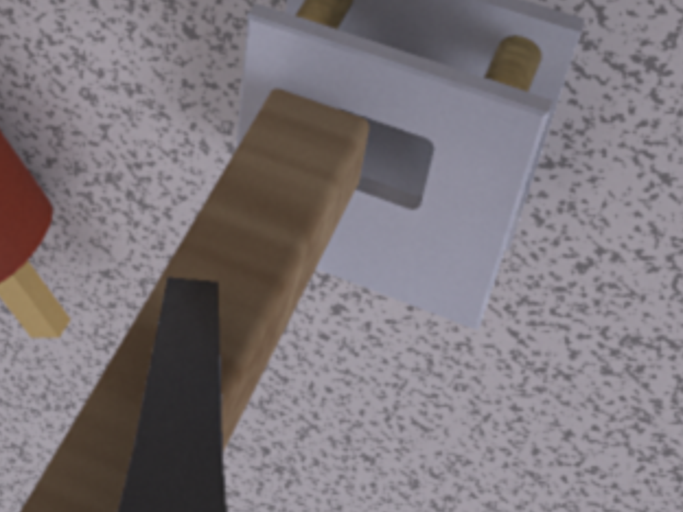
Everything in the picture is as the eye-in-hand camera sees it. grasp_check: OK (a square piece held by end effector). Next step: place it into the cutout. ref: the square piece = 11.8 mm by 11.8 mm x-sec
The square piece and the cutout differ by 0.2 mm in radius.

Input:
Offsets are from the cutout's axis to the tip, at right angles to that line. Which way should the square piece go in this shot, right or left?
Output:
It should go right.

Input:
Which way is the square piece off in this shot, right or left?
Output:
It's off to the left.

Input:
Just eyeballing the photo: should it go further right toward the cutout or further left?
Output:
It should go further right.
